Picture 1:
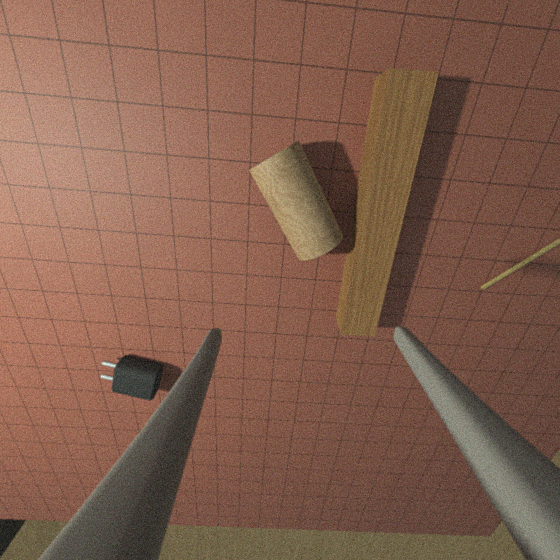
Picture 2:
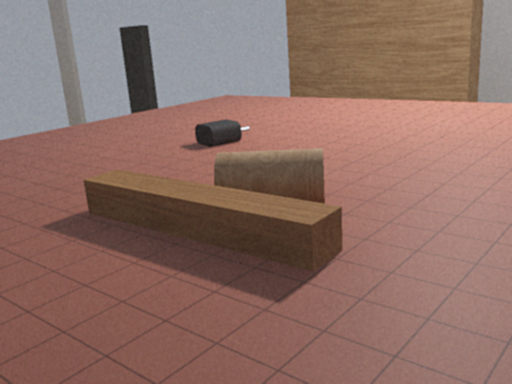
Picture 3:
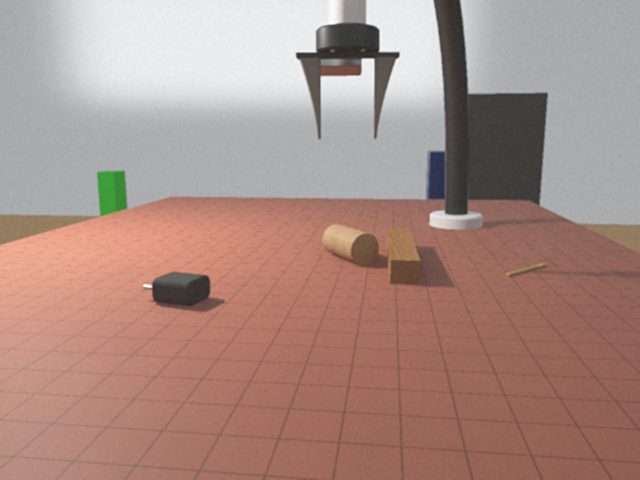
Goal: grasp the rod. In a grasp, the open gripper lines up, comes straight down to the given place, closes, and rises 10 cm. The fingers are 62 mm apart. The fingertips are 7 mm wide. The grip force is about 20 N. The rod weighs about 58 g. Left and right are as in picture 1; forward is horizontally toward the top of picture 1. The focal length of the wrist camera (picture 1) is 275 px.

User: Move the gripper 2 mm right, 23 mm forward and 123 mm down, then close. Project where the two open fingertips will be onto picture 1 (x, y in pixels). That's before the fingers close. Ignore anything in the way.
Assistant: [253, 206] and [338, 205]

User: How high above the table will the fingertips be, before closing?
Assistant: 29 mm

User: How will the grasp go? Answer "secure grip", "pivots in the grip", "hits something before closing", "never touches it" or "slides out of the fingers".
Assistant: slides out of the fingers

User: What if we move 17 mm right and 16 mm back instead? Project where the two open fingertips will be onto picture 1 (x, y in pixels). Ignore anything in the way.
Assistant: [270, 368] and [432, 366]

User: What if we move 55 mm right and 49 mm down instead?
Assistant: [345, 277] and [464, 275]
